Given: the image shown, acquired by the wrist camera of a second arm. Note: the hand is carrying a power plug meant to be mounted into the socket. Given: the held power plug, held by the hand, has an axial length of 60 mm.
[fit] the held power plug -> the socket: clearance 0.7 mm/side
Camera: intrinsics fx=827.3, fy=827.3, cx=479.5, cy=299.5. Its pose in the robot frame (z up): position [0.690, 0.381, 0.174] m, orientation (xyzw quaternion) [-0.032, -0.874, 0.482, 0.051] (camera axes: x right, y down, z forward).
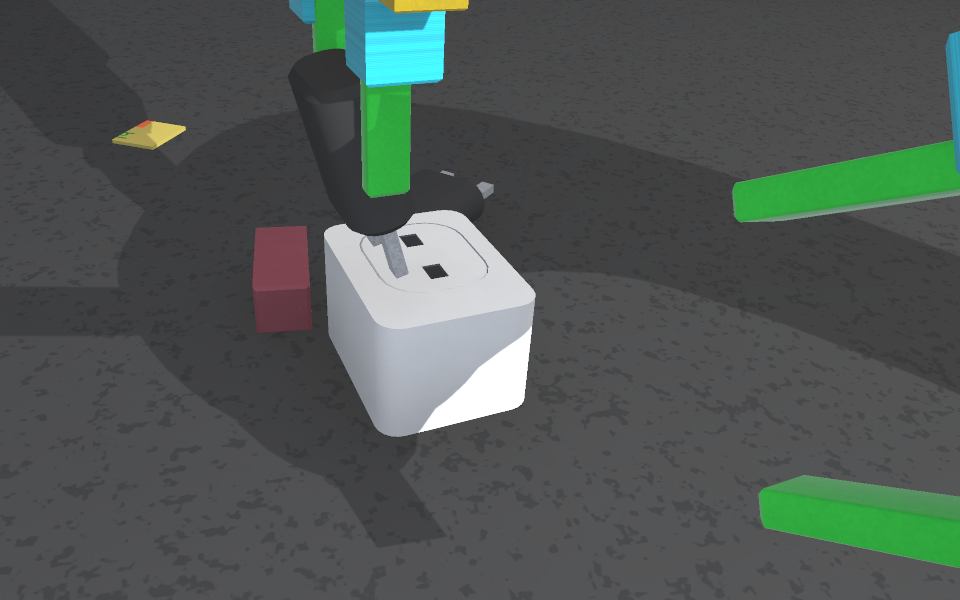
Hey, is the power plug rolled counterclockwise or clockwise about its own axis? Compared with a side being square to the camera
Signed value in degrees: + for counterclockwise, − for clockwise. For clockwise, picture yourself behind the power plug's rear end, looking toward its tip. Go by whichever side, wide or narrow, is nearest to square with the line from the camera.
10
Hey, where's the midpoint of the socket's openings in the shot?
[422, 255]
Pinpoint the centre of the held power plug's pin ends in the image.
[387, 256]
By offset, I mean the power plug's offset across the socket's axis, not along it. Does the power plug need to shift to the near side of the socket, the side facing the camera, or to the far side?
far
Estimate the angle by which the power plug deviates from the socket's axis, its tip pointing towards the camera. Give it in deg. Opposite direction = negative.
-3
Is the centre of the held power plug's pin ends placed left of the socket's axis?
Yes
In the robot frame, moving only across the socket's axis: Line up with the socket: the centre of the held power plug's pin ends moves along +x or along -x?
-x
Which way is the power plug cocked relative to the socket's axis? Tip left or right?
Right
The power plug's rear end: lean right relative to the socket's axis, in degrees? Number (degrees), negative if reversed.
-14
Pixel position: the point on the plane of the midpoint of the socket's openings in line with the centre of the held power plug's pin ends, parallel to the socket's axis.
[387, 280]
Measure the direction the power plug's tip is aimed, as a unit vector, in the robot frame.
[-0.25, -0.04, -0.97]
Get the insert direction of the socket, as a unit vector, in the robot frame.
[0.00, 0.00, -1.00]
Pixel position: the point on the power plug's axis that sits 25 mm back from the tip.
[365, 184]
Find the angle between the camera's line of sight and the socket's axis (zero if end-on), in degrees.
61
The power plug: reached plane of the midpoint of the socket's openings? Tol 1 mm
No
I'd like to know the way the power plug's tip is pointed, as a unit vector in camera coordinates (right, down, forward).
[0.19, 0.79, 0.58]
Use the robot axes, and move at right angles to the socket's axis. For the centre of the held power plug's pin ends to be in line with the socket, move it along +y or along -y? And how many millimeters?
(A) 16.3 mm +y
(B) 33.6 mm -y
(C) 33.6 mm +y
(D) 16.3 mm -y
D
